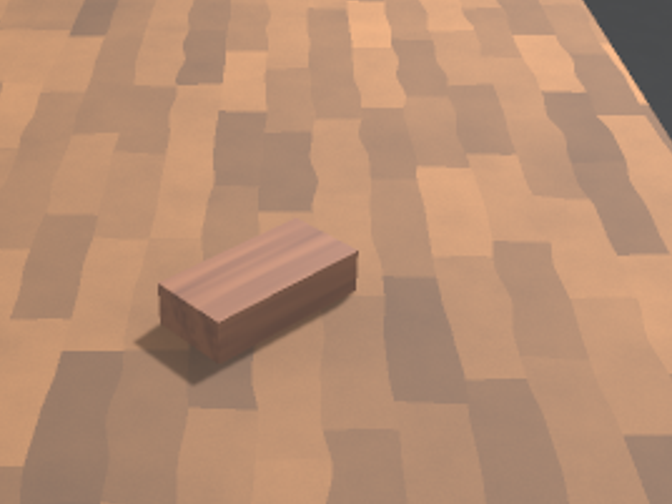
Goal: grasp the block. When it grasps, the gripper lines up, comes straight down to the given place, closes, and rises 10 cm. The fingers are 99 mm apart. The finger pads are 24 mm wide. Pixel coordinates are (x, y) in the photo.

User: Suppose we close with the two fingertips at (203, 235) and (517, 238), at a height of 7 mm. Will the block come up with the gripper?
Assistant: No
